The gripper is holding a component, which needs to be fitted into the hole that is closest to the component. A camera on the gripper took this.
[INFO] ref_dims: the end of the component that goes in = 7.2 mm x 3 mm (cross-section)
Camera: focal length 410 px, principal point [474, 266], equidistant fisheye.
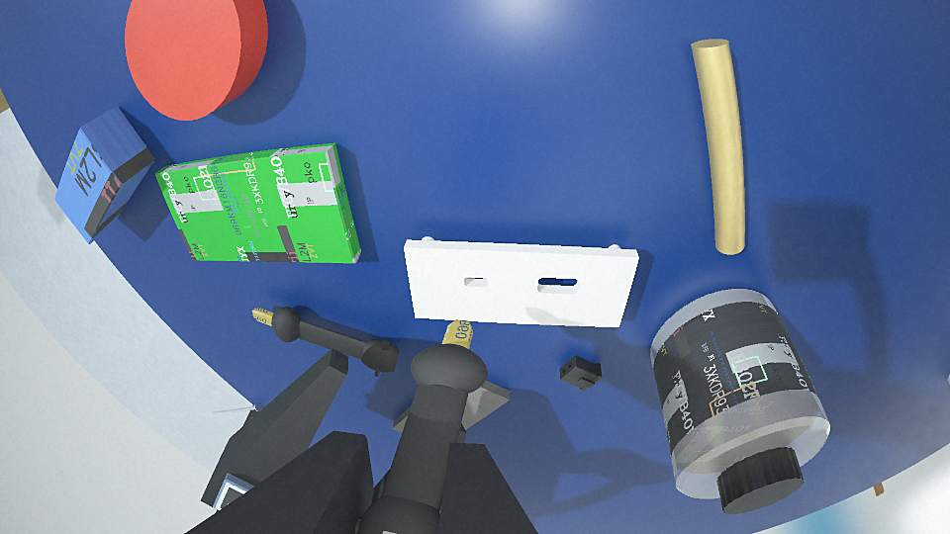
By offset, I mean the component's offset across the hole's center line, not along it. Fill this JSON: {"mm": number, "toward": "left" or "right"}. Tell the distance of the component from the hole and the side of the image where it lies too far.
{"mm": 2.2, "toward": "left"}
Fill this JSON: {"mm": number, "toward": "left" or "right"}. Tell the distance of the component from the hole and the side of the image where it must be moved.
{"mm": 2.2, "toward": "right"}
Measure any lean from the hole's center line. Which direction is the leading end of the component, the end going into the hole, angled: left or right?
right
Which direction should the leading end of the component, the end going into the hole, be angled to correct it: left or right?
left
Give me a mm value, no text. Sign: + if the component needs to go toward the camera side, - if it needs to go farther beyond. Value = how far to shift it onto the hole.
-4.3
